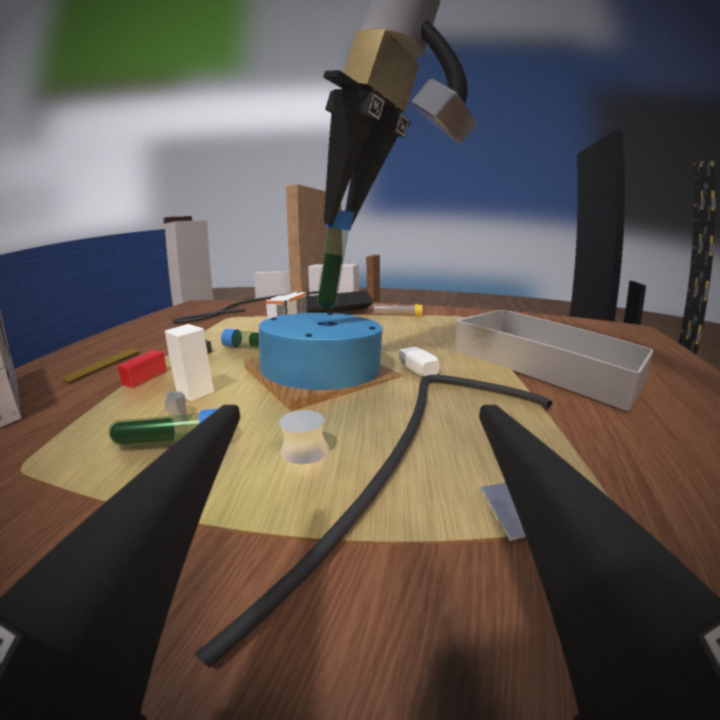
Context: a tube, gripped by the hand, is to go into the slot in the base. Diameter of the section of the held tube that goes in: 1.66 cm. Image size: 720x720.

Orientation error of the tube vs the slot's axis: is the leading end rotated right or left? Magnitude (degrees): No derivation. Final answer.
left, 7 deg

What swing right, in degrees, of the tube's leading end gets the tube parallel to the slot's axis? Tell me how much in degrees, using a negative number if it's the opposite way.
7

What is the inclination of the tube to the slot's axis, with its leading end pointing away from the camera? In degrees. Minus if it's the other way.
4

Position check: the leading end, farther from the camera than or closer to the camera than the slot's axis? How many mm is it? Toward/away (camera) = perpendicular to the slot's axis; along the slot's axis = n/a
Hard to tell from this view: somewhere between 11 mm closer and 6 mm farther. A closer look or another angle would help.
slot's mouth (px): (327, 323)
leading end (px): (325, 308)
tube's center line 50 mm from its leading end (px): (335, 248)
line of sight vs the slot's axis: 78 deg
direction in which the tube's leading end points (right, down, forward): [-0.17, 0.92, 0.36]
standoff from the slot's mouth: 13 mm
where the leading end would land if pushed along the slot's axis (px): (325, 323)
